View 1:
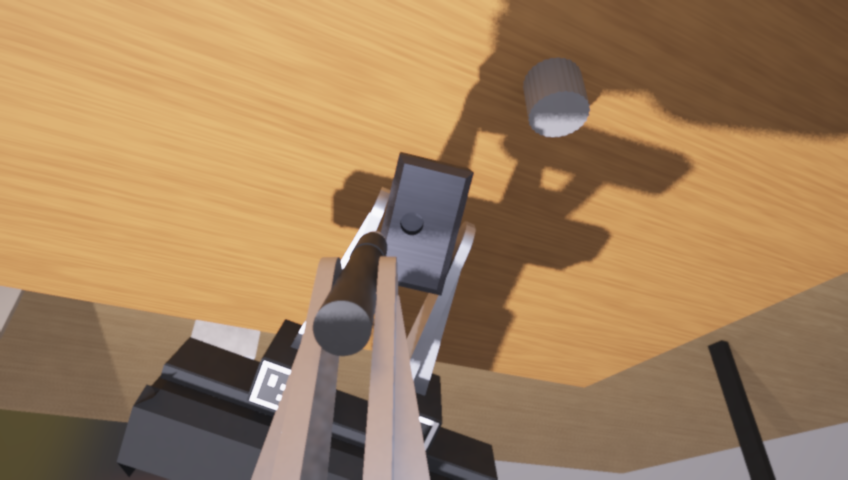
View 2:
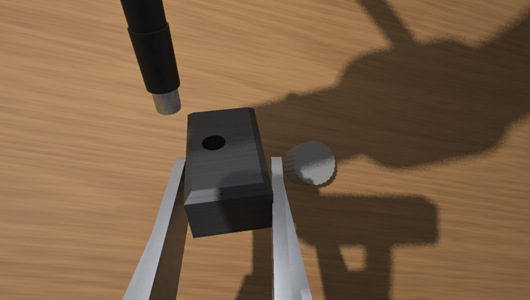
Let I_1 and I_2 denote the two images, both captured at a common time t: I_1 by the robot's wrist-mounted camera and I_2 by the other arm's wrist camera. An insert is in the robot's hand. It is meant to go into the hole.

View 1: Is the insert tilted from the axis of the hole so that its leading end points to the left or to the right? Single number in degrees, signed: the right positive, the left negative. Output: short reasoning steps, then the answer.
Leading end at (374, 241)
50 mm back along its center line: (348, 310)
If it were straight, that would be at (348, 310)
The difference has a component of 0.0 px to the left
At about 6.44 px/mm, that's 0.0 / 6.44 = 0.0 mm
Its rear end leans asin(0.0 / 50) = 0° that way
Final answer: 0

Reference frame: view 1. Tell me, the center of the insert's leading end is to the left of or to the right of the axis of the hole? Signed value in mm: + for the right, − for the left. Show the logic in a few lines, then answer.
Leading end at (374, 241), hole at (411, 223)
Gap along the axis ≈ 15.0 mm
Pushed straight in, it lands at (378, 230)
Its miss has a component of 33.7 px to the left
Scale that way ≈ 3.58 px/mm
Offset = 33.7 / 3.58 = 9.4 mm
Final answer: -9.4

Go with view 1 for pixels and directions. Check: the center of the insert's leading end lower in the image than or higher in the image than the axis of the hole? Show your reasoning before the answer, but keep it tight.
Leading end at (374, 241), hole at (411, 223)
Gap along the axis ≈ 15.0 mm
Pushed straight in, it lands at (378, 230)
Its miss has a component of 6.0 px toward the bottom of the picture
Scale that way ≈ 3.52 px/mm
Offset = 6.0 / 3.52 = 1.7 mm
Final answer: Lower
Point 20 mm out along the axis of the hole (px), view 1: (411, 239)
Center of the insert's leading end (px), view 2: (169, 108)
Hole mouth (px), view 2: (213, 142)
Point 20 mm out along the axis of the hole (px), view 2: (203, 78)
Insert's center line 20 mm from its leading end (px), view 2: (147, 22)
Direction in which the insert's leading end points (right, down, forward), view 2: [0.01, 0.75, 0.66]
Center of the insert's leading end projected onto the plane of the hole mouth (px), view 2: (181, 155)
